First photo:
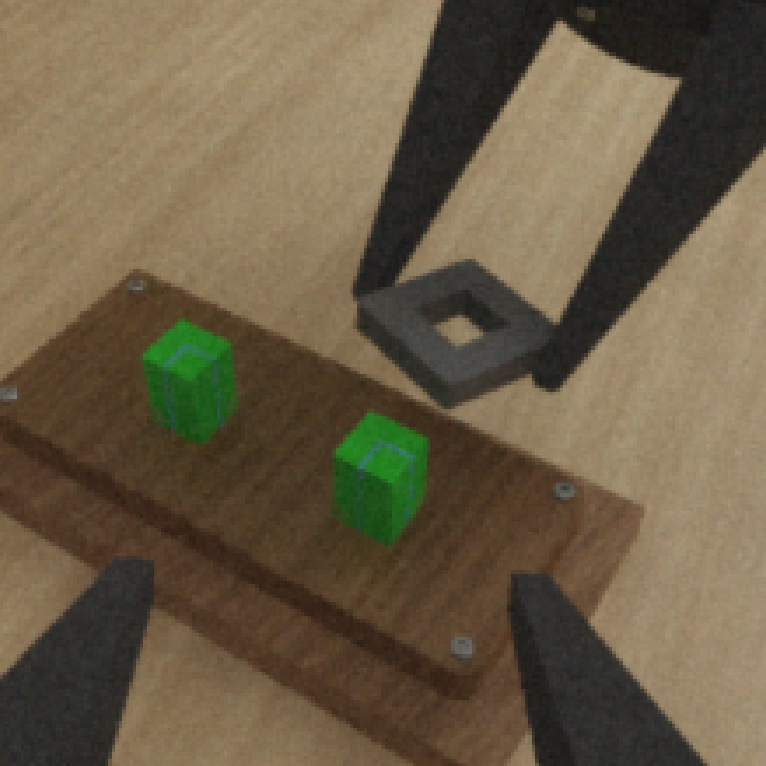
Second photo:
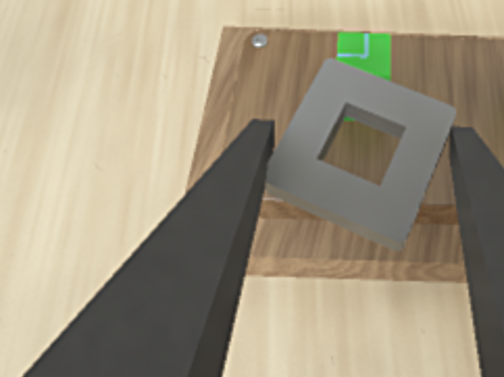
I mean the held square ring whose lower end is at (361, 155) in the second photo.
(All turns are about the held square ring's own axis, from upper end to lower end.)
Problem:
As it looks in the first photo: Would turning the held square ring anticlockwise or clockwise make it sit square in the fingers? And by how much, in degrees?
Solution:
Anticlockwise, 22°
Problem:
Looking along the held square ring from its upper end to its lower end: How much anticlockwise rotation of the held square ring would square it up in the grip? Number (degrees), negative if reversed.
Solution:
22
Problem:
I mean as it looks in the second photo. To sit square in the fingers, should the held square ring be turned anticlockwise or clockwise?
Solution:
Anticlockwise
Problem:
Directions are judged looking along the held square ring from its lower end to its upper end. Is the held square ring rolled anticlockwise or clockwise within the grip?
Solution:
Anticlockwise
